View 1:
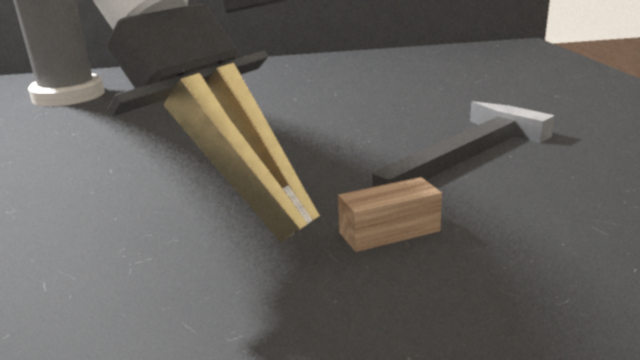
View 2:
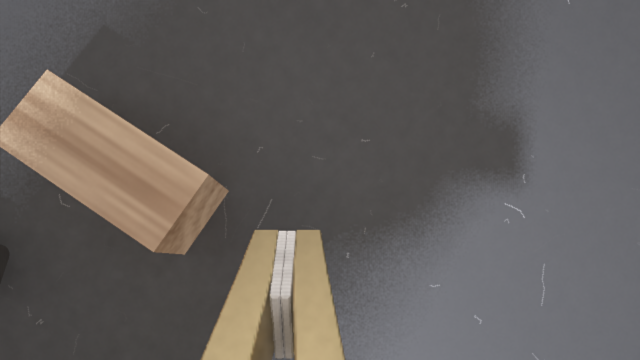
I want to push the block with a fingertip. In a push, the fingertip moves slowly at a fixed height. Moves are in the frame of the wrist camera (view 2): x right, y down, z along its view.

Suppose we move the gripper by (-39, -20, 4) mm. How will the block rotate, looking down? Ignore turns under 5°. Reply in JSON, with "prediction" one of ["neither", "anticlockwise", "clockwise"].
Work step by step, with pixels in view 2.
The push goes from (288, 260) to (166, 194).
In view 2, it goes mostly left.
The center of mass is at (120, 167). Projected to the push's height, it's at (111, 163).
The push's line passes through the center of mass.
Pushing left, through the center of mass, slides it with almost no turn.
Answer: {"prediction": "neither"}

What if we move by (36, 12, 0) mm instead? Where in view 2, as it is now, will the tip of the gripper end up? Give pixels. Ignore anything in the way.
(405, 297)

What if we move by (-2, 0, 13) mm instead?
(285, 253)

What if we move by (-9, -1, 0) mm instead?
(259, 257)
